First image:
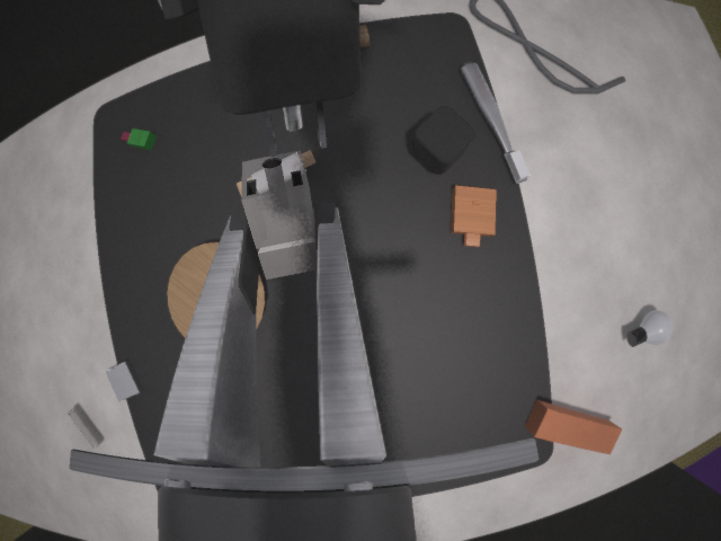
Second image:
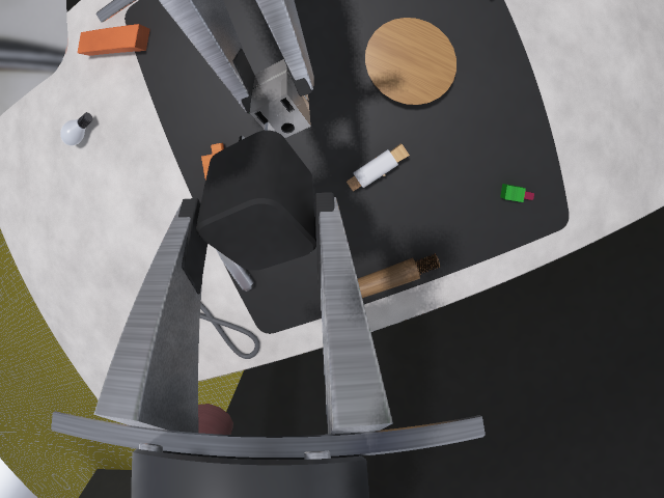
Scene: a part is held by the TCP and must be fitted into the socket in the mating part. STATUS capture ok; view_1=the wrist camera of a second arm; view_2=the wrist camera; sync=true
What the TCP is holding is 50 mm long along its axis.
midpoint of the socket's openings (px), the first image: [273, 173]
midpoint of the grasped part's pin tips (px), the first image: [296, 138]
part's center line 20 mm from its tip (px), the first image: [286, 69]
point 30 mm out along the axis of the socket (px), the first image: [253, 72]
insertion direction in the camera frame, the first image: [0.04, 0.68, 0.74]
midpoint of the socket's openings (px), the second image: [280, 119]
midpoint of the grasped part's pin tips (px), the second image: [264, 141]
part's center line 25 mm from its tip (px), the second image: [260, 184]
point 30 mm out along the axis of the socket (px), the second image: [280, 169]
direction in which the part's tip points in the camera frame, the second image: [-0.07, -0.84, 0.54]
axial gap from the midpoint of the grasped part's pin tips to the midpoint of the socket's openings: 9.5 mm
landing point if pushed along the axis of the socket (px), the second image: [265, 127]
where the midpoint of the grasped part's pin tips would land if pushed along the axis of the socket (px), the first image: [300, 167]
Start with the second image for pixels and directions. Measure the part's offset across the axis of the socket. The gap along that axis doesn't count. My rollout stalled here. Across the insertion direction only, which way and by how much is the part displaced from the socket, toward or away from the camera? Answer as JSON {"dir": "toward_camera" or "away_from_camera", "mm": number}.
{"dir": "away_from_camera", "mm": 4.7}
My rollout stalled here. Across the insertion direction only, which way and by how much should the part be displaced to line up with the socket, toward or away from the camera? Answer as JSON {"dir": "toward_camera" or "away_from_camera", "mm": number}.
{"dir": "toward_camera", "mm": 4.7}
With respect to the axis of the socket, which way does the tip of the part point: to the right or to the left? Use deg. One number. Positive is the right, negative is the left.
2
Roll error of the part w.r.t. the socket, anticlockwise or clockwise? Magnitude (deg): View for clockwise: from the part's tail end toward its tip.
1° clockwise
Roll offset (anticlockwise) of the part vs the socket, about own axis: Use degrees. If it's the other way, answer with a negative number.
-1
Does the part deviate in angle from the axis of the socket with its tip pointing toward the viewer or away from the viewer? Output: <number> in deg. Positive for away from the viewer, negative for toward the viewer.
2
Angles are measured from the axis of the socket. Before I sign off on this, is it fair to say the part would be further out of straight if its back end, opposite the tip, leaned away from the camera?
No
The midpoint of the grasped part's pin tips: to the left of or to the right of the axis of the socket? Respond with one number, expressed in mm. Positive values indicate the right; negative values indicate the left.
-6.6
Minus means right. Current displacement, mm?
6.6 mm
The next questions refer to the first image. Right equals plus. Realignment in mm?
-8.1 mm
